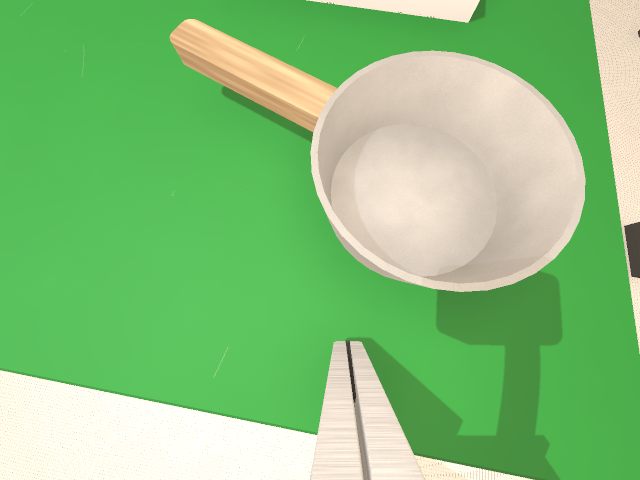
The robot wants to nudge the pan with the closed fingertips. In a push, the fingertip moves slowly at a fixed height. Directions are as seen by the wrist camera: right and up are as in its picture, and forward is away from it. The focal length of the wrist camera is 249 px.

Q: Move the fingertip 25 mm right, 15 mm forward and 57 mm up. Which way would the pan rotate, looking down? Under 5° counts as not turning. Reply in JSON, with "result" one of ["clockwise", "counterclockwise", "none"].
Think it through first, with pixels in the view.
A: The push goes from [347, 344] to [387, 238].
In the view, it goes mostly up.
The center of mass is at [409, 177]. Projected to the push's height, it's at [406, 181].
The push's line passes through the center of mass.
Pushing up, through the center of mass, slides it with almost no turn.
Answer: {"result": "none"}
